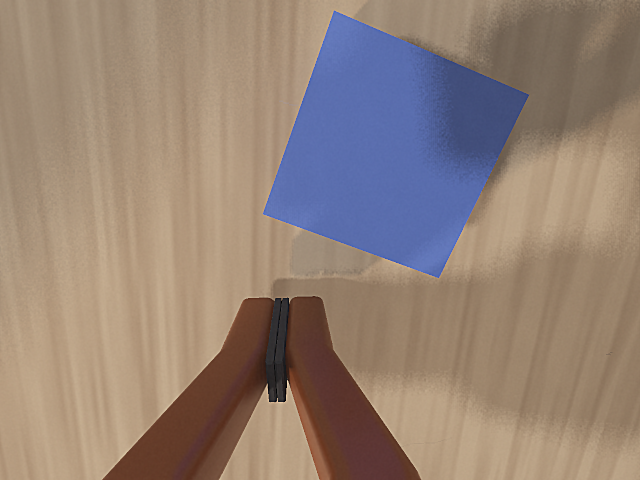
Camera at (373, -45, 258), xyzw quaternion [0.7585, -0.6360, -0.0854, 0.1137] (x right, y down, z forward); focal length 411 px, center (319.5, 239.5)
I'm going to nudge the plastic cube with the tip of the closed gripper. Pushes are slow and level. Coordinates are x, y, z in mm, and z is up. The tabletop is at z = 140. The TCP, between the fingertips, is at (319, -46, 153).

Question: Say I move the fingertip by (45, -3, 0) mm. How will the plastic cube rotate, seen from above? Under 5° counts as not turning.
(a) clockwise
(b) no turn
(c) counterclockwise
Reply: a
